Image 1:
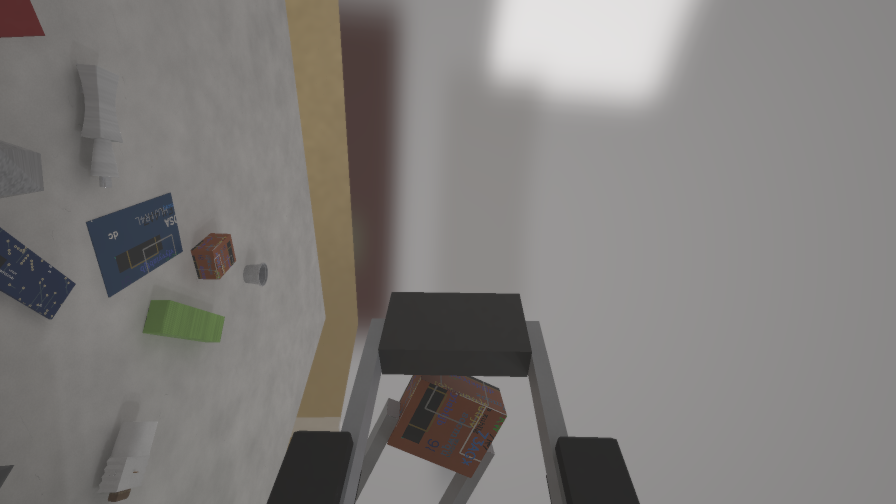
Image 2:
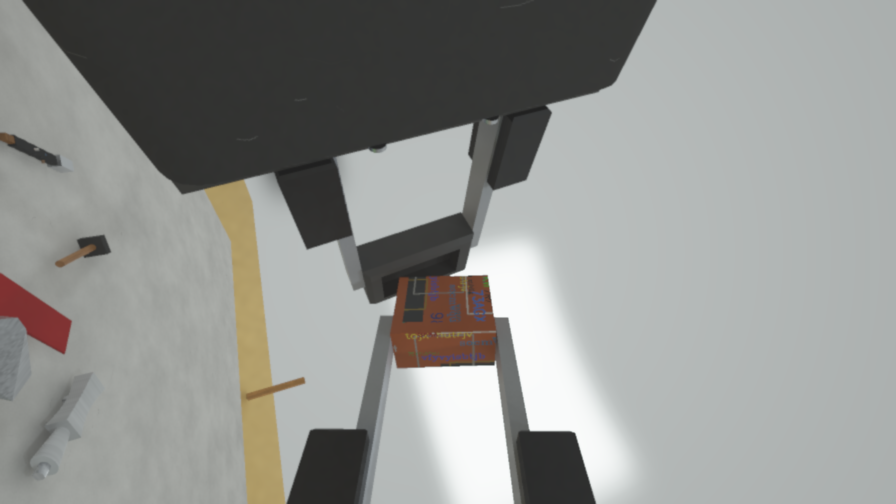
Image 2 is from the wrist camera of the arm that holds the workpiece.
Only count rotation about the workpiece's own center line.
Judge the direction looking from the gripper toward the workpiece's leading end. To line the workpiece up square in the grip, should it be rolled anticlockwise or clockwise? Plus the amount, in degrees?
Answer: 3° clockwise
